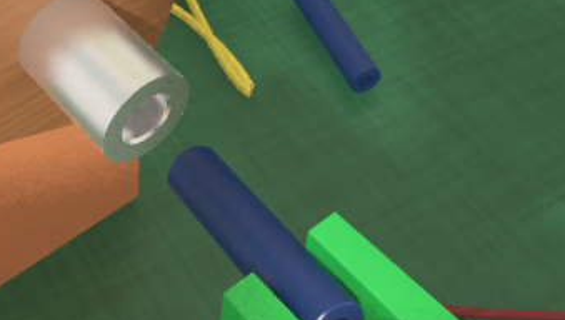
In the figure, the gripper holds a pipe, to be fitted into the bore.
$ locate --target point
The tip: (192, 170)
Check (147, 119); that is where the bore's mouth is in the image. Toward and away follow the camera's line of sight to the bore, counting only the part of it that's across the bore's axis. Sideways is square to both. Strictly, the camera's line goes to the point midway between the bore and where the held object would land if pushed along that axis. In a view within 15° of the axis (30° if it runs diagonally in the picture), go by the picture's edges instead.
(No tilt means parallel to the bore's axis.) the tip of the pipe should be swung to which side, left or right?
left

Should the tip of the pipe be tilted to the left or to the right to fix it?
The tip should be tilted to the left.

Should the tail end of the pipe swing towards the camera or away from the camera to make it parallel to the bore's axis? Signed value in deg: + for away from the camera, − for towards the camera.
18
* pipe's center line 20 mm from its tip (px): (240, 223)
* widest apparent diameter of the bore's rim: 56 px
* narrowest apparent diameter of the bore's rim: 27 px
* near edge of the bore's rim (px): (137, 109)
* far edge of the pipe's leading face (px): (206, 184)
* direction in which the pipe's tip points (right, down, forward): [-0.43, -0.38, 0.82]
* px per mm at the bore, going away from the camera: 2.1

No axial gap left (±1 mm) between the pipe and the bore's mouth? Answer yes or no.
no
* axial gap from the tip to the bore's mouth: 17.5 mm
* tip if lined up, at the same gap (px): (196, 168)
